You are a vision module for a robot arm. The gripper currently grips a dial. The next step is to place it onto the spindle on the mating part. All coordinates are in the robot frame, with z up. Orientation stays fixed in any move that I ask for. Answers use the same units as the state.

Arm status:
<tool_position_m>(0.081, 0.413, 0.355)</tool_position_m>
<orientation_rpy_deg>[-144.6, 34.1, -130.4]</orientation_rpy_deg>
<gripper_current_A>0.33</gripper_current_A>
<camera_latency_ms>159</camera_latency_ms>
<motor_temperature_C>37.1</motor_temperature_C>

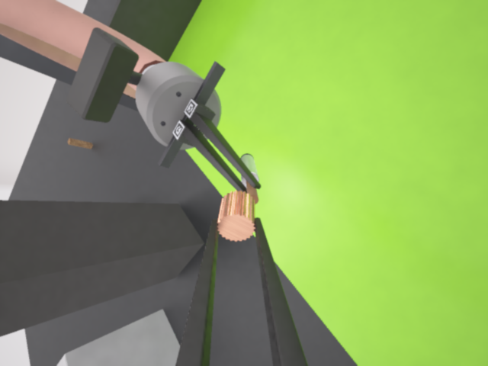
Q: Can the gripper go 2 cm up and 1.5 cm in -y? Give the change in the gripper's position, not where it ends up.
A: (0.000, -0.015, 0.020)
